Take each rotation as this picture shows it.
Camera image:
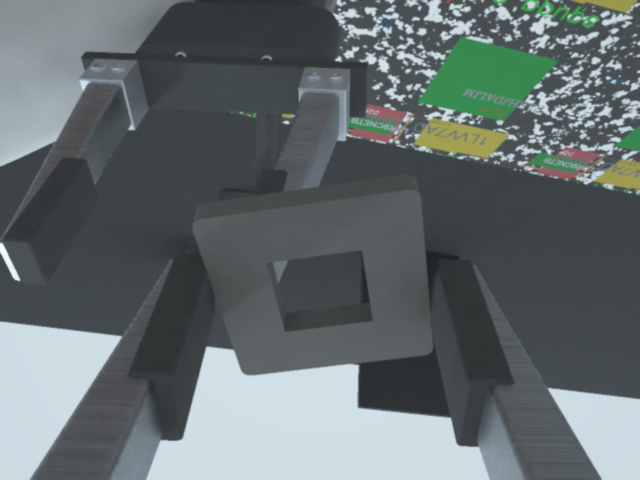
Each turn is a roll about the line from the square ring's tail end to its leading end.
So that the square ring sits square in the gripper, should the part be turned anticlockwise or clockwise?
Clockwise
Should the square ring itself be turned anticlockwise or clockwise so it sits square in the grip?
Clockwise
